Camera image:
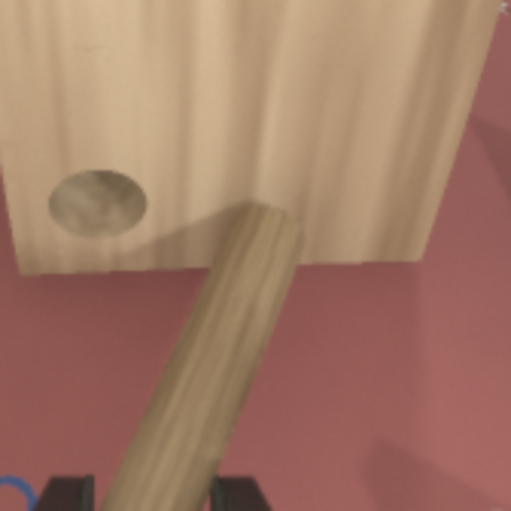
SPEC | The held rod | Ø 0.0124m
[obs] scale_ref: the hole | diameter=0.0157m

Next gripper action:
Tilt the held rod's back end 24 deg right, pivoting on its tip. Move the held rod 27.2 mm left and 6.9 mm to the near side. Then slide it straight in.

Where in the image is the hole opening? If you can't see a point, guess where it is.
(97, 205)

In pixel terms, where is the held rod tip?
(270, 226)

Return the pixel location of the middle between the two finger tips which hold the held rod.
(152, 492)

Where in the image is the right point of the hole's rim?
(146, 200)

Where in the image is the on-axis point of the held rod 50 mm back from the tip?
(159, 491)

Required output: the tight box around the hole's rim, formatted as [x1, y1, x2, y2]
[48, 169, 146, 238]

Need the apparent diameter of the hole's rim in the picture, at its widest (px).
98 px

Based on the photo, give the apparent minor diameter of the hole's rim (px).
69 px

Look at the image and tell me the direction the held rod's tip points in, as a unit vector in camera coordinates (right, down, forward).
[0.37, -0.76, 0.54]

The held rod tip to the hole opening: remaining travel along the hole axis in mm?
2.1 mm

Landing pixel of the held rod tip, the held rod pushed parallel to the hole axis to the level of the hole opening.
(269, 217)
